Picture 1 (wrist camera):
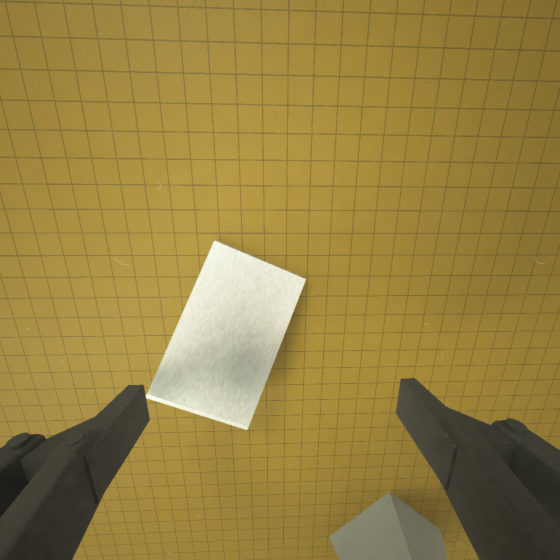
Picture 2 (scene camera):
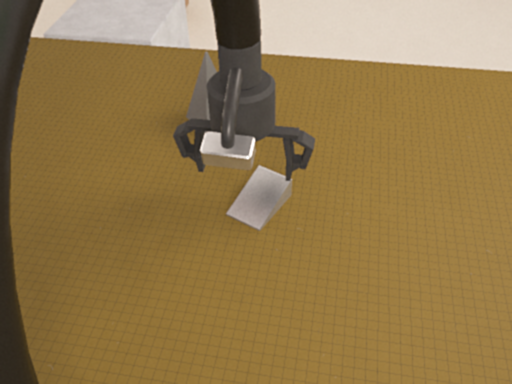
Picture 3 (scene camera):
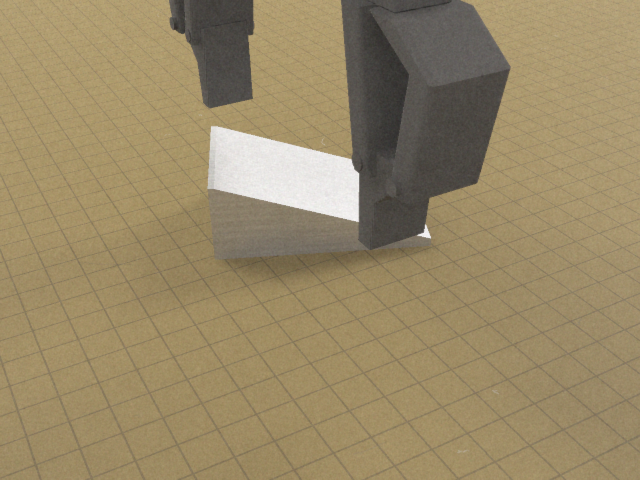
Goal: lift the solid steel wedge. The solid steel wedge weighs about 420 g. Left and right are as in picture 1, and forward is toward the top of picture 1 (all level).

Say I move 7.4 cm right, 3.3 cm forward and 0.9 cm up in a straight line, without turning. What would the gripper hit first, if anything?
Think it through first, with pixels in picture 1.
Path of the gripper's tip: (274, 399) to (493, 332)
Height above the table: 3.7 cm to 4.6 cm
Nothing is in the way.
Answer: Nothing
